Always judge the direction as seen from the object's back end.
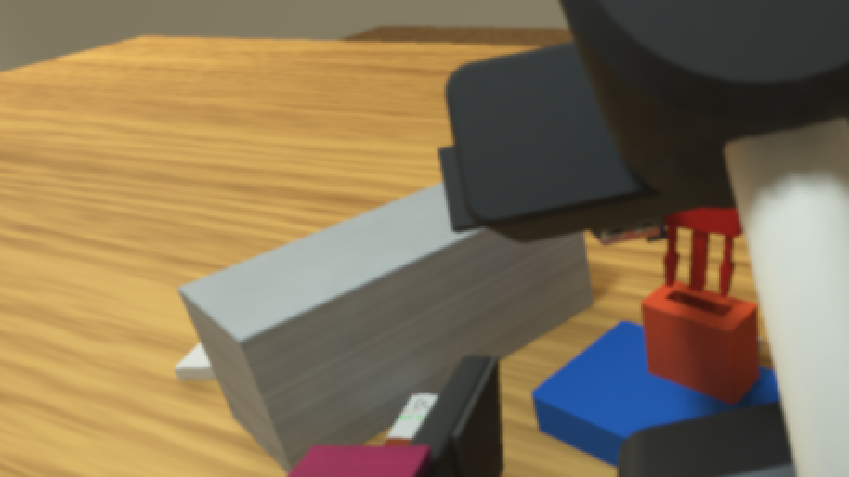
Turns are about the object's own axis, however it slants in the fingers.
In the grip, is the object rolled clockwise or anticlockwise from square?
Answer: clockwise
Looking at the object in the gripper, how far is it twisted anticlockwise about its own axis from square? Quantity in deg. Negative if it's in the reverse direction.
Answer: -22.8
